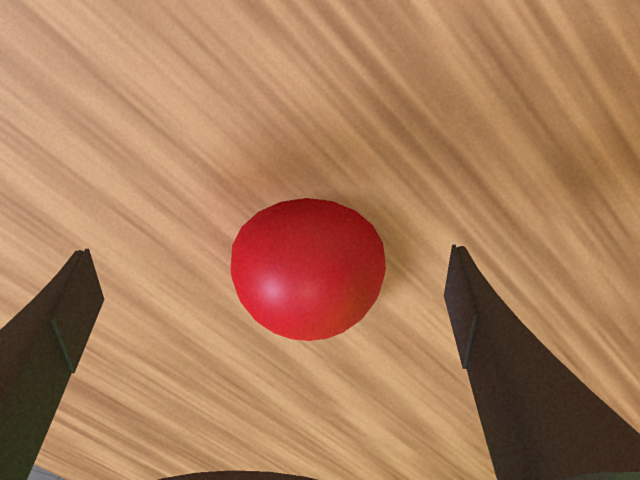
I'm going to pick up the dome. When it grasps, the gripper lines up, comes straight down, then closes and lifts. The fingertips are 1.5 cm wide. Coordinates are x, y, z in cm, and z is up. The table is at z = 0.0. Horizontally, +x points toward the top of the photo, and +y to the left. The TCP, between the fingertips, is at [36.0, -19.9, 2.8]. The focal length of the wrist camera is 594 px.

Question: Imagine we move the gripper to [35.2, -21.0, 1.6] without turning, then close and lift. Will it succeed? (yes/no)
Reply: no

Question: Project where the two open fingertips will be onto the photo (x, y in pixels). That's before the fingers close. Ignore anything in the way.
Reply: [162, 266] and [477, 263]
